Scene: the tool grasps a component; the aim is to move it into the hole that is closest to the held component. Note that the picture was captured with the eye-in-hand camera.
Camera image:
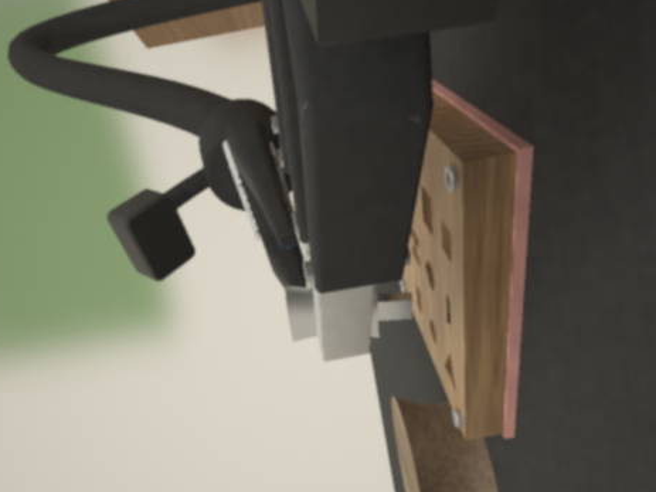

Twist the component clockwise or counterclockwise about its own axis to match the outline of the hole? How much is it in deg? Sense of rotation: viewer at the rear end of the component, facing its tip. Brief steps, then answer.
Across its tip, its midline runs from x=411, y=318 to x=412, y=295
Matched to the hole, that would run from x=411, y=319 to x=411, y=294
So it's rolled about 1° clockwise
So: 1° counterclockwise

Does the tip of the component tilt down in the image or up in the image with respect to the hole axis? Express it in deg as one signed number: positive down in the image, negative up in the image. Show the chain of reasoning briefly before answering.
Tip at x=411, y=307
30 mm back along its center line: x=318, y=312
If it were straight, that would be at x=319, y=323
The difference has a component of 10.8 px up in the image
At about 3.11 px/mm, that's 10.8 / 3.11 = 3.5 mm
Its rear end leans asin(3.5 / 30) = 7° that way, so its tip points down in the image
So: 7

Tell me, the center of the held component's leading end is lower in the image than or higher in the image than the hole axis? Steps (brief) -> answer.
Tip at x=411, y=307, hole at x=448, y=311
Gap along the axis ≈ 11.6 mm
Pushed straight in, it lands at x=448, y=300
Its miss has a component of 10.2 px up in the image
Scale that way ≈ 3.13 px/mm
Offset = 10.2 / 3.13 = 3.3 mm
So: Higher

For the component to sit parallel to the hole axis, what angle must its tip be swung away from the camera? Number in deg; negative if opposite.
3

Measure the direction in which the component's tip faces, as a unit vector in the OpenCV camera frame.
[0.99, -0.06, -0.08]

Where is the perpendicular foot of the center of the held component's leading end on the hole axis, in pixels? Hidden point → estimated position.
x=412, y=317
